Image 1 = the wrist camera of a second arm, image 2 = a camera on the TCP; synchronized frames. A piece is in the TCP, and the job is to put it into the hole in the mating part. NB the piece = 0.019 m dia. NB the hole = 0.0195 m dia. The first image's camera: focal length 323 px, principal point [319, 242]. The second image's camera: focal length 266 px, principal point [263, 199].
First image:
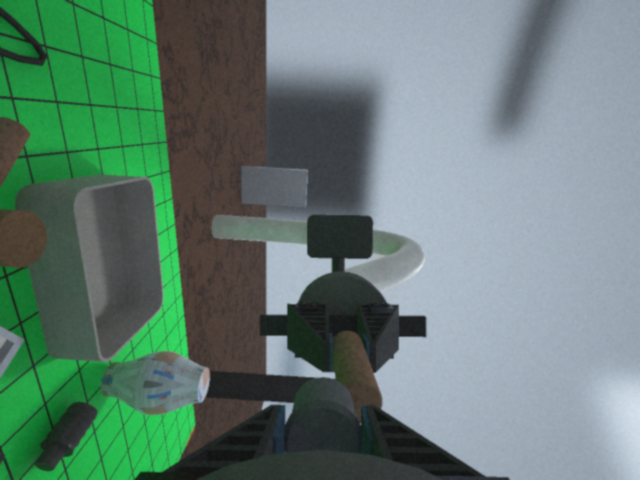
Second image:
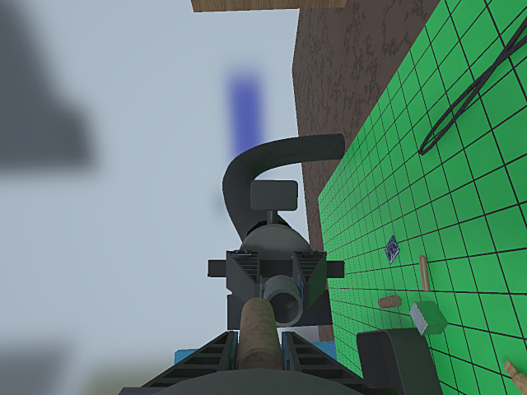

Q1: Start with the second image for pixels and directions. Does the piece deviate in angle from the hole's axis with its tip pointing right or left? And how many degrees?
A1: Left, 2 degrees
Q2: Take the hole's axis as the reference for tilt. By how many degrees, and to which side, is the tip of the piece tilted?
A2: 2° to the left
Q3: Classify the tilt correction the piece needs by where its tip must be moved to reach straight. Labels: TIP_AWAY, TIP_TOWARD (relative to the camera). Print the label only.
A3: TIP_TOWARD
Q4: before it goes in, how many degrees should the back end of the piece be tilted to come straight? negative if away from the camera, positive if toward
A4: -4°
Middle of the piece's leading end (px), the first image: [360, 403]
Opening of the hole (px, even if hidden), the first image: [323, 406]
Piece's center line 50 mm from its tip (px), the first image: [348, 353]
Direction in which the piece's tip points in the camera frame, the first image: [0.02, 0.09, -1.00]
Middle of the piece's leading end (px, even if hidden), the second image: [257, 312]
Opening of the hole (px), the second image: [283, 308]
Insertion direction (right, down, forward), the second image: [-0.01, -0.02, 1.00]
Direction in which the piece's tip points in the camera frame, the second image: [-0.04, 0.05, 1.00]
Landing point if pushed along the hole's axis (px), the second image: [257, 309]
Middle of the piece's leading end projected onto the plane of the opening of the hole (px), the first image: [362, 409]
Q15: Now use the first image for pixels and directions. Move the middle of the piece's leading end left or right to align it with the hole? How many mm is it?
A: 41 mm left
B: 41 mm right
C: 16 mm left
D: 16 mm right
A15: C
